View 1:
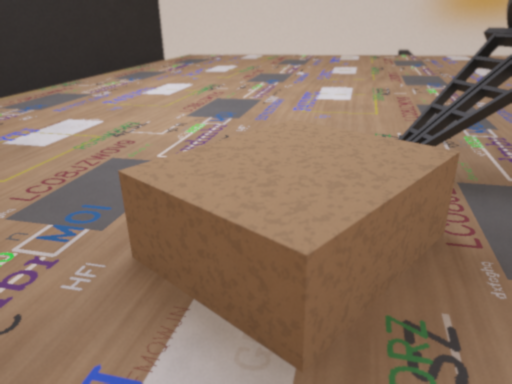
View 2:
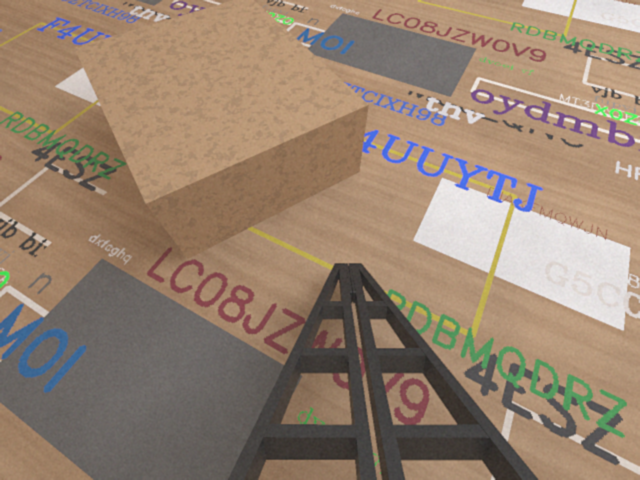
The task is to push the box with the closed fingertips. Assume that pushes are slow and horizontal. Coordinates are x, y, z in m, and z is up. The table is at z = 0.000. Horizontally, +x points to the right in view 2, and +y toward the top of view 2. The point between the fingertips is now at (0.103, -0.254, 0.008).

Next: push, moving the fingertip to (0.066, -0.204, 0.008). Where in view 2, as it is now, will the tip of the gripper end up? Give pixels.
(263, 172)

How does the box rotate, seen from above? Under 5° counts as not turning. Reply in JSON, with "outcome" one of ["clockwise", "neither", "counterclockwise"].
{"outcome": "neither"}
